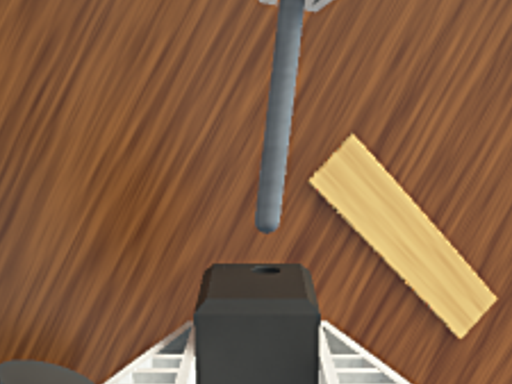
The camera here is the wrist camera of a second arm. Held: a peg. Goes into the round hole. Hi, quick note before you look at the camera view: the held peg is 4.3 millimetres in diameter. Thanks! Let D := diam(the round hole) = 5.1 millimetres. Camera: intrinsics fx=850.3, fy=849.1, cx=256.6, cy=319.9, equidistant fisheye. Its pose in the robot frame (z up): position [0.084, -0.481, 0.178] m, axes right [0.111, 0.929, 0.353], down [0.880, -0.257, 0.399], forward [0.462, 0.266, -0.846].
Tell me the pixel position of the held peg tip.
(265, 233)
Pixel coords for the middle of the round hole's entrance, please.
(266, 270)
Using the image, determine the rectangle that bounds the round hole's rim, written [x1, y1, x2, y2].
[251, 266, 280, 273]
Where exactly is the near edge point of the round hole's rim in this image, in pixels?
(266, 273)
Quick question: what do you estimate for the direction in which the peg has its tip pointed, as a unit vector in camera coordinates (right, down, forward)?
[-0.11, 0.98, 0.19]
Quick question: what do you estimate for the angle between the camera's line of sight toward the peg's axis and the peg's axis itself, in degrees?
85
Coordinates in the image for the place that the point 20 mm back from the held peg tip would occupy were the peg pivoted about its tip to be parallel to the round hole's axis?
(265, 117)
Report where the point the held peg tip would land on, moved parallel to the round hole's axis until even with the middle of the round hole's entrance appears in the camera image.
(265, 275)
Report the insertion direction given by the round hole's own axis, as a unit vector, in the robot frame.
[0.98, -0.16, 0.12]
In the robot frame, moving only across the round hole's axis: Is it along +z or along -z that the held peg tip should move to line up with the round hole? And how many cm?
0.31 cm -z
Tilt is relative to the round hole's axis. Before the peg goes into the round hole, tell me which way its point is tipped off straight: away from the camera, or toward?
Toward
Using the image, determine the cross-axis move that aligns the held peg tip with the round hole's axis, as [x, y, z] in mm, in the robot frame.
[0.6, 1.3, -3.1]
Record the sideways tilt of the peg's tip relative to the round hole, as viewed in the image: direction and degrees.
Left, 6°
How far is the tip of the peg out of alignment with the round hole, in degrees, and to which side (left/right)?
6 degrees, left
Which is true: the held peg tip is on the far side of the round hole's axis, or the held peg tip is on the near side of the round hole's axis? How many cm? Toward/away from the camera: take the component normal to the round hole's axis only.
0.34 cm to the near side
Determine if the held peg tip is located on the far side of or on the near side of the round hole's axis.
near side
